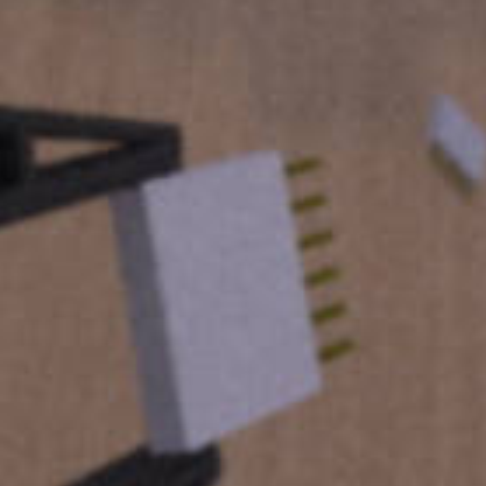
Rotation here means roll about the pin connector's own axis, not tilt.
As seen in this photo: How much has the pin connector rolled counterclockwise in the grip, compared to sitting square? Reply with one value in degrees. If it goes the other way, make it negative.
6
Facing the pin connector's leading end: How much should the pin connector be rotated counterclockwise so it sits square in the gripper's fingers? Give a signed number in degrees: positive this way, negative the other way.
6
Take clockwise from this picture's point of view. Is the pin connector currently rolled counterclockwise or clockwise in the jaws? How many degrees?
6 deg counterclockwise
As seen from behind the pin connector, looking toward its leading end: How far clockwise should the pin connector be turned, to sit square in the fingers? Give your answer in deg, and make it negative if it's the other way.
6
